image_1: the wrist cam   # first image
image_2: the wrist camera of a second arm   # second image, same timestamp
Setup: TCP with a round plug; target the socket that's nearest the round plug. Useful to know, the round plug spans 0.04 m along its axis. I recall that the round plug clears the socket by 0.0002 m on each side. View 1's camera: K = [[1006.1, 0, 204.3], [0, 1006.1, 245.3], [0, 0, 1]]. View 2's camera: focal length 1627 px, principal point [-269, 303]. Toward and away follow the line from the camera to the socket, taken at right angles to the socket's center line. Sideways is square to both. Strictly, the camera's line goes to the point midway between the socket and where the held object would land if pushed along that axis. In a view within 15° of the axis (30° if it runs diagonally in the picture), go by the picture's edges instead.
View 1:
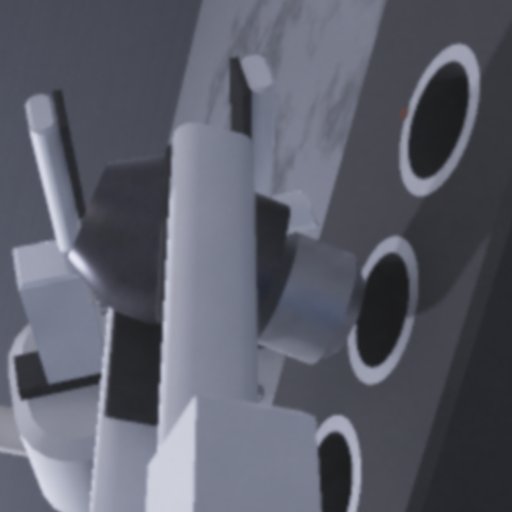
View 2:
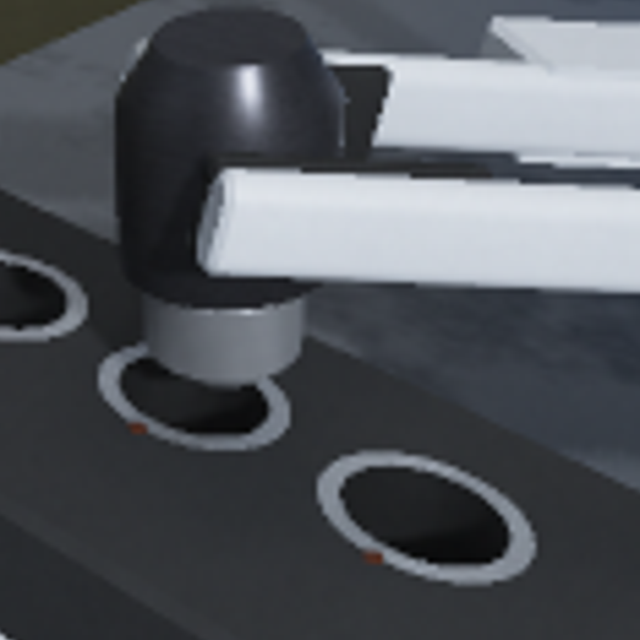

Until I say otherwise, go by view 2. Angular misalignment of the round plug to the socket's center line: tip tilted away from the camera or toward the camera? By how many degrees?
6 degrees away
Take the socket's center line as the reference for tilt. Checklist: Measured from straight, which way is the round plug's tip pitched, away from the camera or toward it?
The tip is pitched 6° away from the camera.
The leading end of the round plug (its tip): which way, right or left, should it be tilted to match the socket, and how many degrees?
Left, 11°
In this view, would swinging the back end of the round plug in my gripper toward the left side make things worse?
Yes
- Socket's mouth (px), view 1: [381, 309]
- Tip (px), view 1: [346, 315]
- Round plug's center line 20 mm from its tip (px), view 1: [219, 264]
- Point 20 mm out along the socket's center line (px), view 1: [253, 281]
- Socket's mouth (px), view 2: [193, 394]
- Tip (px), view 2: [222, 357]
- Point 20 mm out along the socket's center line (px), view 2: [233, 245]
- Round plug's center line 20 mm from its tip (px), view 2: [225, 206]
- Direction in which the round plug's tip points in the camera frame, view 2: [0.14, 0.84, 0.53]
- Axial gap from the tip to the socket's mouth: 5.5 mm
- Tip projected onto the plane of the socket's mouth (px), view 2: [211, 396]
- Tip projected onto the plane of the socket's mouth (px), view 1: [381, 322]
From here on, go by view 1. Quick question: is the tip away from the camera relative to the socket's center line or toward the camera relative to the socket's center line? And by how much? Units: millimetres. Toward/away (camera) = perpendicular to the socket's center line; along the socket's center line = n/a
0.9 mm toward
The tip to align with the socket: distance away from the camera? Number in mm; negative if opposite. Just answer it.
0.9
